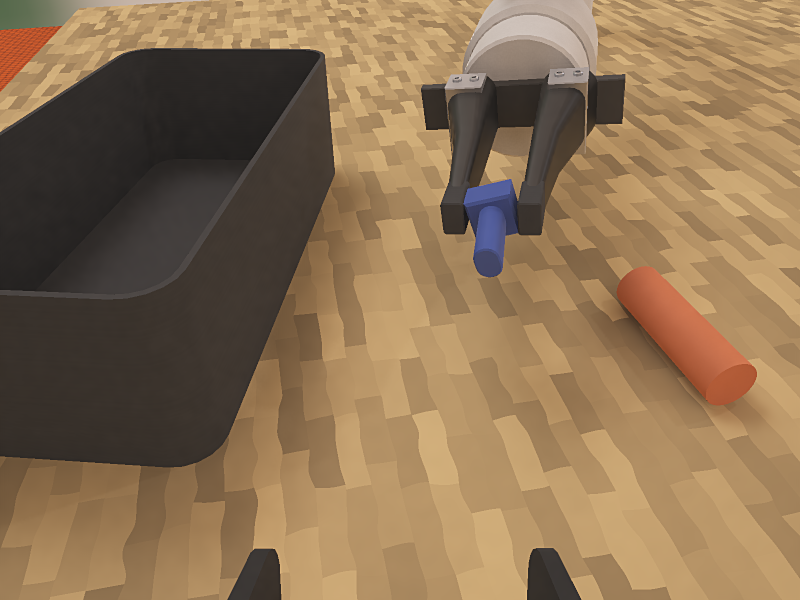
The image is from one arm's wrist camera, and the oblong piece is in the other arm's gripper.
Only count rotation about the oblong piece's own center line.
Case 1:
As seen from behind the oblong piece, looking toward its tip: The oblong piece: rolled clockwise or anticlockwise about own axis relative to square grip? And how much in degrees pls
clockwise, 12°
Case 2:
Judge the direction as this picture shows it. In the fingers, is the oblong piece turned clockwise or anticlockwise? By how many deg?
anticlockwise, 12°
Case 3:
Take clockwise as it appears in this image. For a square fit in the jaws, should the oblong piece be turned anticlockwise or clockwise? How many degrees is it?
clockwise, 12°
